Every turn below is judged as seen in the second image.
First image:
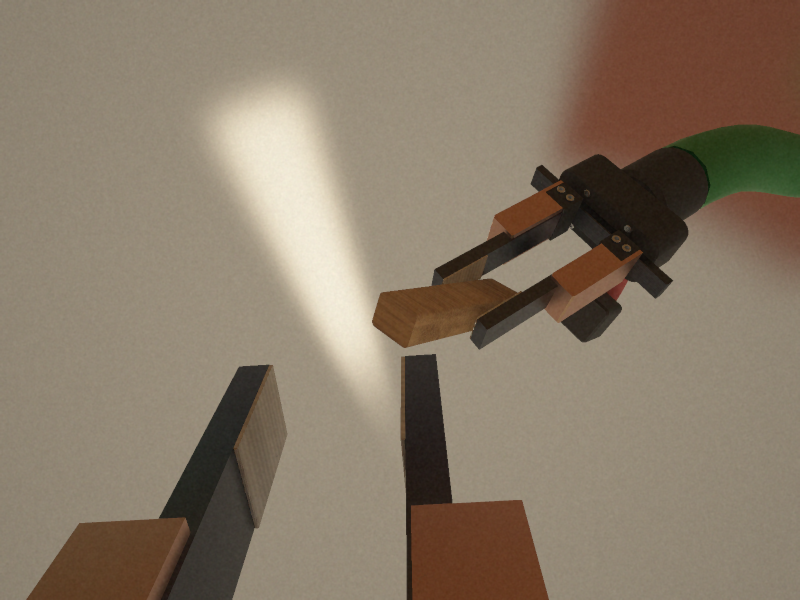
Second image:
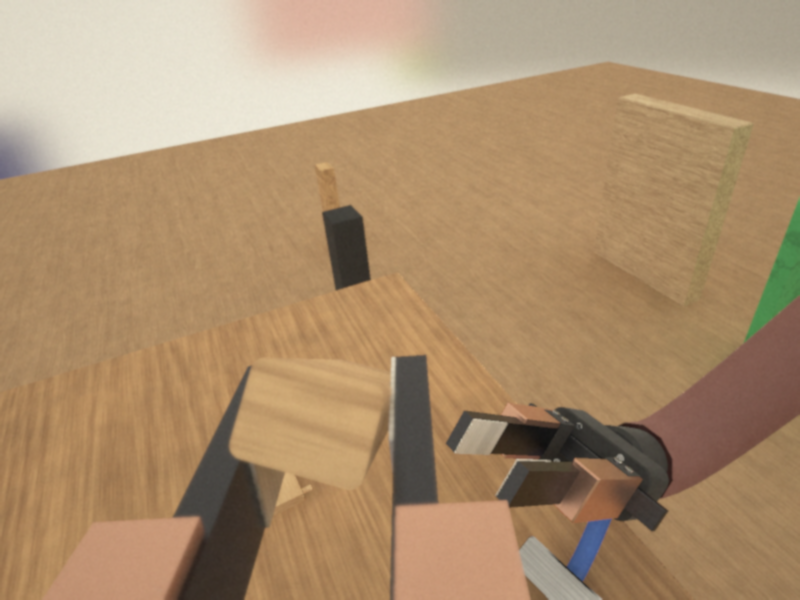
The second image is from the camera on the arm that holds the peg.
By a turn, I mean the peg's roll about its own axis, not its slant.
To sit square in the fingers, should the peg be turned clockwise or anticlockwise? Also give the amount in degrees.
Anticlockwise, 18 degrees

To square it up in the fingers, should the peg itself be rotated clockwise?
No
